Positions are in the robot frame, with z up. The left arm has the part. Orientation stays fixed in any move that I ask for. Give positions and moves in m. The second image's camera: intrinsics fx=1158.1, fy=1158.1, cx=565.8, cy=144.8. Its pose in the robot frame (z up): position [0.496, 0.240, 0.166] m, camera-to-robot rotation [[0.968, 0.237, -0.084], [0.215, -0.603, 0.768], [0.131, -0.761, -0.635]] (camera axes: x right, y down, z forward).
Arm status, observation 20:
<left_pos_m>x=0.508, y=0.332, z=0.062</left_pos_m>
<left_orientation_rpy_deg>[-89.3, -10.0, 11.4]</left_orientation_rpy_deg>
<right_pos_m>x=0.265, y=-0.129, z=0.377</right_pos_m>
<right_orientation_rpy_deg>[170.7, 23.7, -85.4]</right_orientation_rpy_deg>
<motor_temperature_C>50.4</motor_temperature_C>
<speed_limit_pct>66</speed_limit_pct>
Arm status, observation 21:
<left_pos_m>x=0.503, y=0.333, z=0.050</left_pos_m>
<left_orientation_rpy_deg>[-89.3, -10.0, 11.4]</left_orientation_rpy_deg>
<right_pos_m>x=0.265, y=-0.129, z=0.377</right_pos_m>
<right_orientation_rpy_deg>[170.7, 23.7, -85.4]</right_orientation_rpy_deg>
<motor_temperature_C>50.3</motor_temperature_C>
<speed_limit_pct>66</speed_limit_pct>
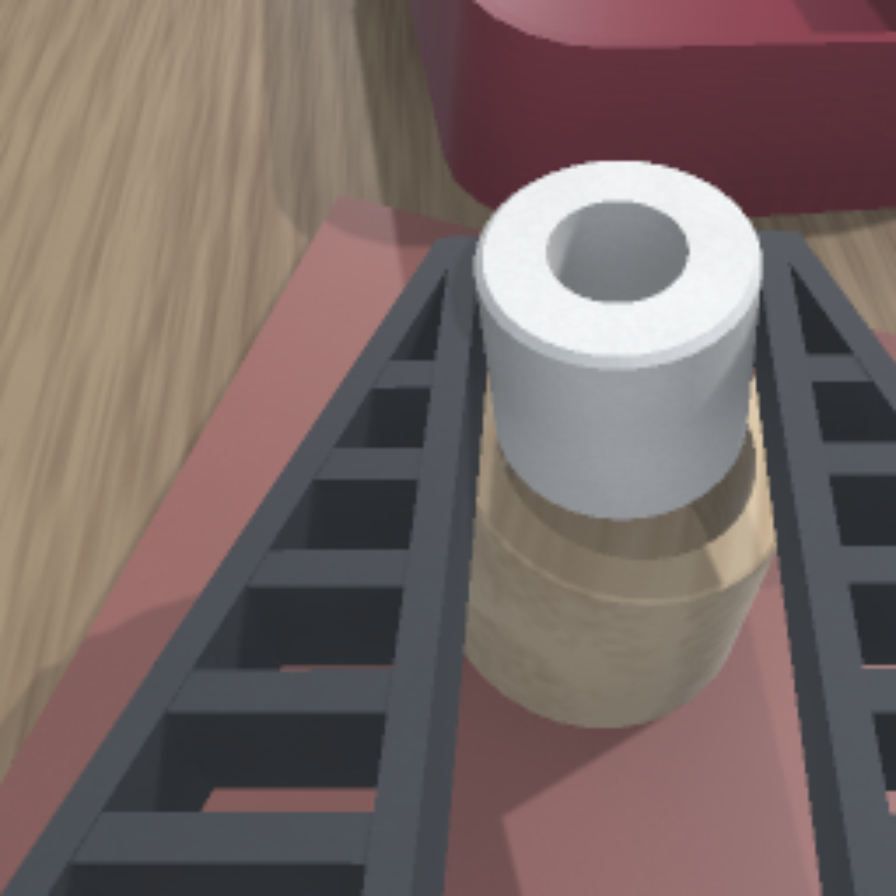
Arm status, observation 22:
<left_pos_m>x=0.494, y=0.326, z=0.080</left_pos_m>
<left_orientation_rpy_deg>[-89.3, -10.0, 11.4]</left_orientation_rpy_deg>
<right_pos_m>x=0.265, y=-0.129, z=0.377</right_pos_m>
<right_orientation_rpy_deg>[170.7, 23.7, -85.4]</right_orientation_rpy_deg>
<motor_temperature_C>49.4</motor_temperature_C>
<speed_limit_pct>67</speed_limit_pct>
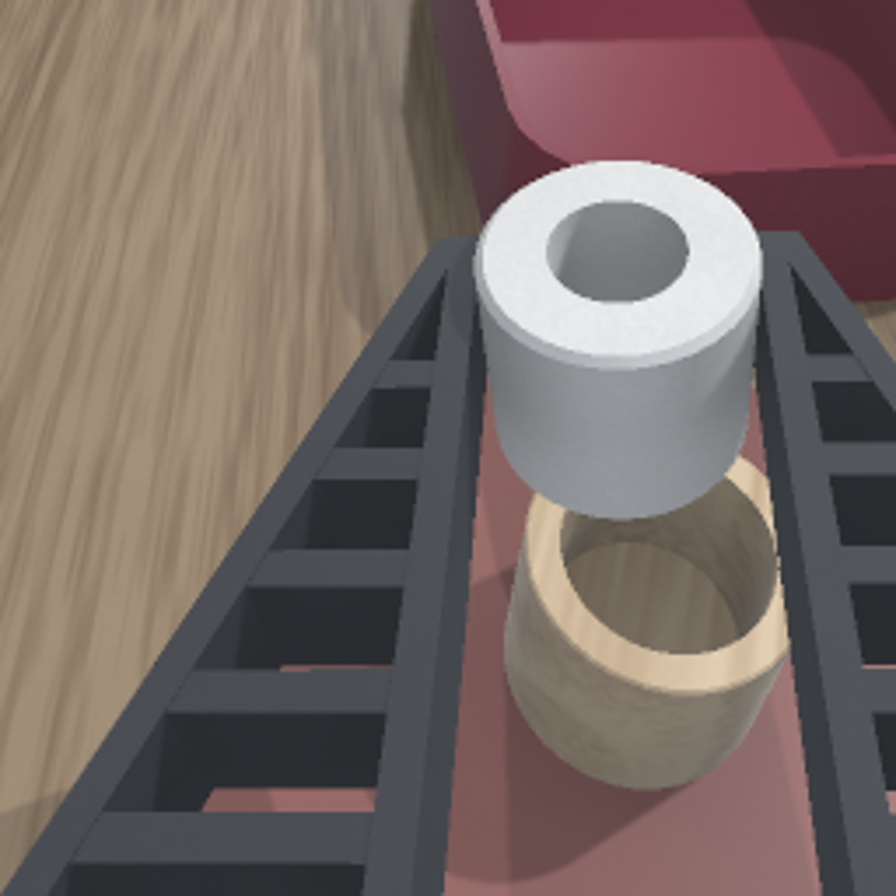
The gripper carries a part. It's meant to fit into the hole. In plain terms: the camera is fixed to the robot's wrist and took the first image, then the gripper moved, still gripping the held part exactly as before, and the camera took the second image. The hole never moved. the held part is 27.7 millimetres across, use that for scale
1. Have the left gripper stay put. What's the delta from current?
x=0.000, y=0.000, z=0.000
